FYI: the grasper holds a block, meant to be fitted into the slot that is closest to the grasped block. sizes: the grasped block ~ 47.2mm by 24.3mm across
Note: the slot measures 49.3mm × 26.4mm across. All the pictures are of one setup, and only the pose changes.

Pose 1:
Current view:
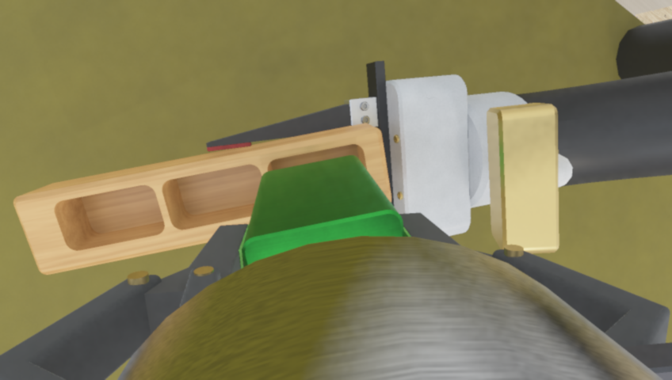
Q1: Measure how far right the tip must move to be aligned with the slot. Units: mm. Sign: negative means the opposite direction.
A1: +3.0
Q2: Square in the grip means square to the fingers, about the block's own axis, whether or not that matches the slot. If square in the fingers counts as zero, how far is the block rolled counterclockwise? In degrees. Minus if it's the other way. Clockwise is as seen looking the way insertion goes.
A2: +8
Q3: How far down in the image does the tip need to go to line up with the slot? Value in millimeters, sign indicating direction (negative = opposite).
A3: -2.0
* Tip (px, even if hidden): (314, 187)
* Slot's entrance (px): (319, 177)
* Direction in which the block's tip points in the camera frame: [-0.10, -0.28, 0.95]

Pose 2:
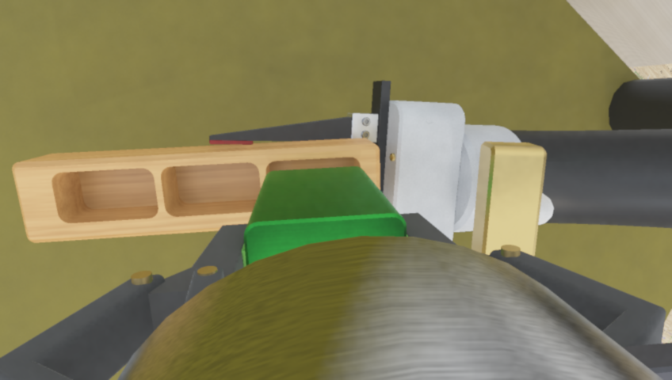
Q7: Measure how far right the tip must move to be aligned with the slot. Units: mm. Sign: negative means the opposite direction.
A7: 0.0
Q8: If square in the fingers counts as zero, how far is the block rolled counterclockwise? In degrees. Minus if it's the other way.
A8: 0
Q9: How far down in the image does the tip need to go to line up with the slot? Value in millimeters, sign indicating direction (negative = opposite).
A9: 0.0
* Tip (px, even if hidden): (316, 193)
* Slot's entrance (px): (314, 183)
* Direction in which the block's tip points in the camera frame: [-0.09, -0.23, 0.97]

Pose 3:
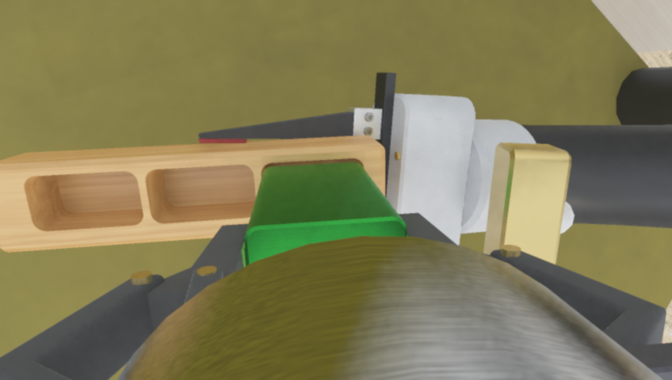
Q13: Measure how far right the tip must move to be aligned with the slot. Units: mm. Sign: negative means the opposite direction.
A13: +0.1
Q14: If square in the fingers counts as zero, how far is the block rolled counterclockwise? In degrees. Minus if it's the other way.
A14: 0
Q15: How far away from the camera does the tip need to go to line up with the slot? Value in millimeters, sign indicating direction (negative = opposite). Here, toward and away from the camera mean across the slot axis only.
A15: 0.0
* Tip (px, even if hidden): (314, 188)
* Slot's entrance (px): (314, 187)
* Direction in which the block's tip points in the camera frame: [-0.10, -0.27, 0.96]

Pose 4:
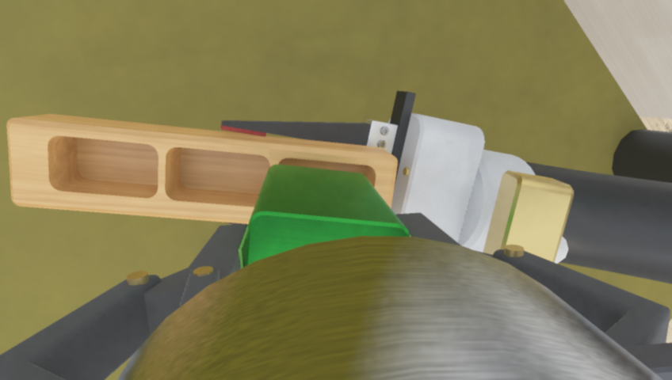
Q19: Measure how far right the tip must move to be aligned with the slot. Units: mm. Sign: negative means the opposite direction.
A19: +5.1
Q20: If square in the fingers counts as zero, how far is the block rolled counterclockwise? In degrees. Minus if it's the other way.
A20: -9
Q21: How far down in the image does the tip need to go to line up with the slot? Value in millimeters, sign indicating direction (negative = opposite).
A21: -0.4
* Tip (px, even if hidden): (316, 193)
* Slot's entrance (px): (325, 187)
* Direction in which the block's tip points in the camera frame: [-0.09, -0.23, 0.97]

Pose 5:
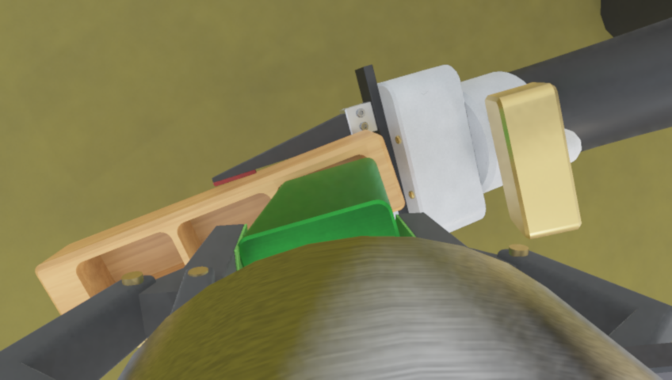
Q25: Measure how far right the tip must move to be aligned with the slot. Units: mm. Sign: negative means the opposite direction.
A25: -0.8
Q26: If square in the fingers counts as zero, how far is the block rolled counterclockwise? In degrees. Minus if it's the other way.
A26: +15
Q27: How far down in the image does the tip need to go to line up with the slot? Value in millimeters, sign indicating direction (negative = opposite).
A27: +2.7
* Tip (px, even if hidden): (333, 193)
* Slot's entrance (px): (329, 193)
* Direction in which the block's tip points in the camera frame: [0.04, -0.23, 0.97]

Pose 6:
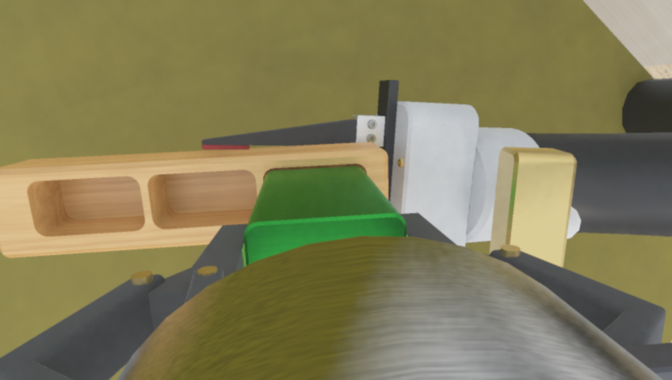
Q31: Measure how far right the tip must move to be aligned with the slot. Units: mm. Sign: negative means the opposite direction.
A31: +0.2
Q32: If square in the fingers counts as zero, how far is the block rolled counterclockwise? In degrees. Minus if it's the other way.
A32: 0
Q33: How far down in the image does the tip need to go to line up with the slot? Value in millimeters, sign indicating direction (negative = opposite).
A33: +0.1
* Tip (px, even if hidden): (316, 193)
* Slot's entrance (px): (316, 193)
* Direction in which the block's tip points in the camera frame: [-0.09, -0.23, 0.97]

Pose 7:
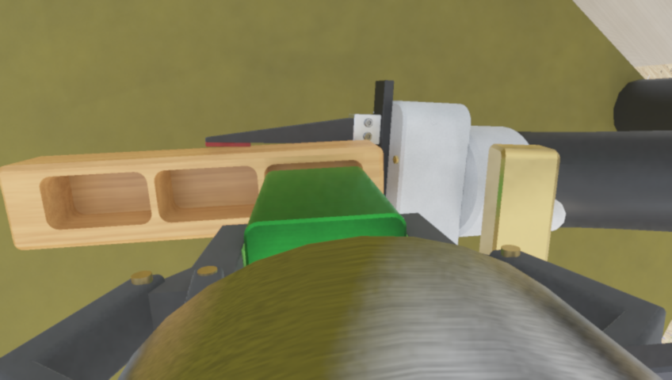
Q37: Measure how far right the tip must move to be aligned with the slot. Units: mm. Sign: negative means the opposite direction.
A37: 0.0
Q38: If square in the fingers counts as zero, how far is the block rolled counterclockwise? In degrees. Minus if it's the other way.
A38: 0
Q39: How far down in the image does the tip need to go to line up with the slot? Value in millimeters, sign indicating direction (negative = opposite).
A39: 0.0
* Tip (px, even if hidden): (316, 193)
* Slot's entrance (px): (315, 188)
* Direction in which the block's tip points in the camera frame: [-0.09, -0.23, 0.97]

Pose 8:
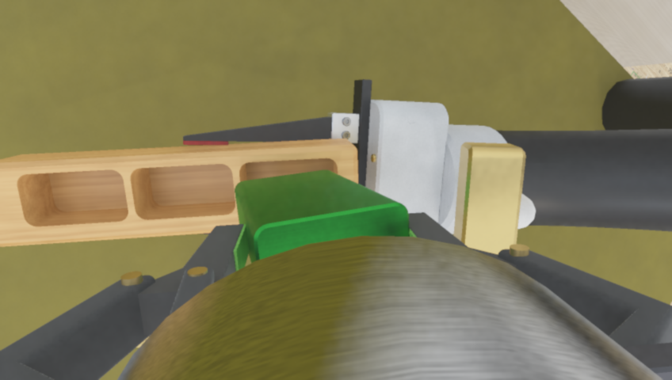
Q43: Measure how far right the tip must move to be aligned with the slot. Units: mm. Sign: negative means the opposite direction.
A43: +0.8
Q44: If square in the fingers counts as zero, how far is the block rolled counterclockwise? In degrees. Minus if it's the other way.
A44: +3
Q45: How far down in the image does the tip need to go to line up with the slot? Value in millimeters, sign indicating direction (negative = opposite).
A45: -3.2
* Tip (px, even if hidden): (287, 200)
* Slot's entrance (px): (289, 185)
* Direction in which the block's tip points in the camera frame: [-0.29, -0.17, 0.94]
